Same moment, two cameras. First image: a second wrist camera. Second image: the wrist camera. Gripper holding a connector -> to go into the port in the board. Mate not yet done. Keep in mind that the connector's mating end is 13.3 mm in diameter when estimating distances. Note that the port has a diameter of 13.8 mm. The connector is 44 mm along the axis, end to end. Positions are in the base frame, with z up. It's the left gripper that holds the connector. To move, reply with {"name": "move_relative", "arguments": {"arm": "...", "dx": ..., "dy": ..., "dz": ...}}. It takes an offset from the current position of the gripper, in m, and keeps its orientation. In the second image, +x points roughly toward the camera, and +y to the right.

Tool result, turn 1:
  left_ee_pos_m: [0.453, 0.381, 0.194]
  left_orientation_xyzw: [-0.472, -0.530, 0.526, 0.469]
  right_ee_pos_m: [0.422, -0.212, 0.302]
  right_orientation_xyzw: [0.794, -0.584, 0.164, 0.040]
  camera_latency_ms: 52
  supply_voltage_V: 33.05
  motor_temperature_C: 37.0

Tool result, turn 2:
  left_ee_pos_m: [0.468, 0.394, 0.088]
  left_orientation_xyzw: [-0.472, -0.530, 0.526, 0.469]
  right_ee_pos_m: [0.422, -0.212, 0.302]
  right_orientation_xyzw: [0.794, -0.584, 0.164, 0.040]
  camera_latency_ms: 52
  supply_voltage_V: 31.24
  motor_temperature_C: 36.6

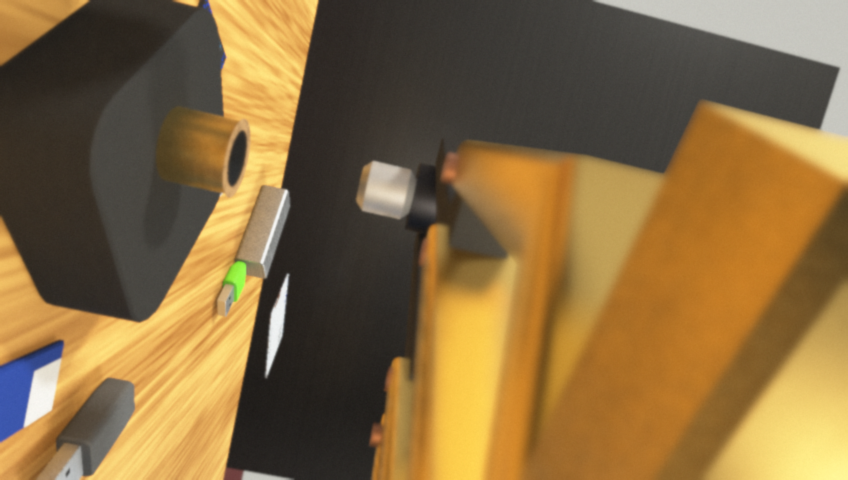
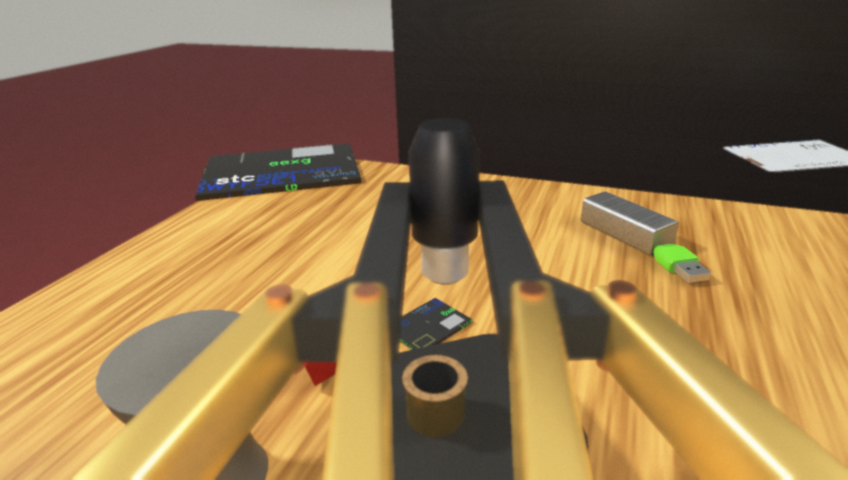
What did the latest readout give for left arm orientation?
[-0.472, -0.530, 0.526, 0.469]

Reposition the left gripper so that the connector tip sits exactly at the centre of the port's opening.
{"name": "move_relative", "arguments": {"arm": "left", "dx": 0.010, "dy": -0.002, "dz": -0.029}}

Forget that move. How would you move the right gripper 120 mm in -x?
{"name": "move_relative", "arguments": {"arm": "right", "dx": -0.120, "dy": 0.000, "dz": 0.000}}
